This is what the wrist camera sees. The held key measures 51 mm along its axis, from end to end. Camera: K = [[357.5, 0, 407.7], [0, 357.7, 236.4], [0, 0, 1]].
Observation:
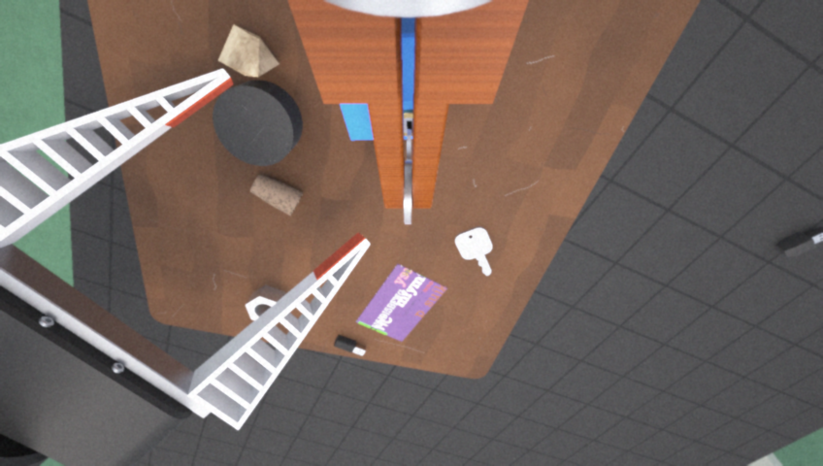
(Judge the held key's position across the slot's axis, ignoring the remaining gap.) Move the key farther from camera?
Yes

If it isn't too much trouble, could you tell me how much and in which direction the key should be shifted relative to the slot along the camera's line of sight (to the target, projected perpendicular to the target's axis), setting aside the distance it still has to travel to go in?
11 mm away from the camera
